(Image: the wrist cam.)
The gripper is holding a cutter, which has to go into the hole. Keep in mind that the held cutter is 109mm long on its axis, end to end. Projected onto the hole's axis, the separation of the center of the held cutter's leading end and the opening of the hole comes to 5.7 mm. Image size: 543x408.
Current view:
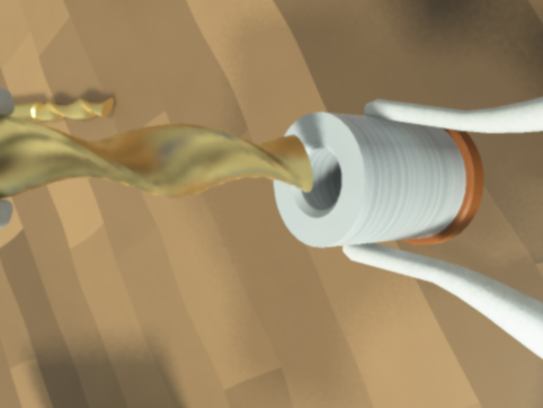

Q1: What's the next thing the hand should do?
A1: Move the cutter 3.0 mm toward the bottom of the picture and 2.4 mm to the far side. Then push it straight in.
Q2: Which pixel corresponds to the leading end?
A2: x=299, y=162
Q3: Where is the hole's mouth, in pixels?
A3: x=314, y=179
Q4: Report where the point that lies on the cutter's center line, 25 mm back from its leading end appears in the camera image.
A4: x=175, y=160
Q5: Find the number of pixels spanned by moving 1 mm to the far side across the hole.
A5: 3.6
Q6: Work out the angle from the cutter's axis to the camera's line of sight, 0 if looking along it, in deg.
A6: 50.0 degrees
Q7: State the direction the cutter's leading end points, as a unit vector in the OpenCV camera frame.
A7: [0.83, 0.01, 0.56]
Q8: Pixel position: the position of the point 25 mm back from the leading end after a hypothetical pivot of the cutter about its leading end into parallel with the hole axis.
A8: x=175, y=160
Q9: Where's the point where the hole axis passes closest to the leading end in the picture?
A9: x=291, y=179
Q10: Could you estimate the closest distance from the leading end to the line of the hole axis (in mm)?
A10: 3.8 mm
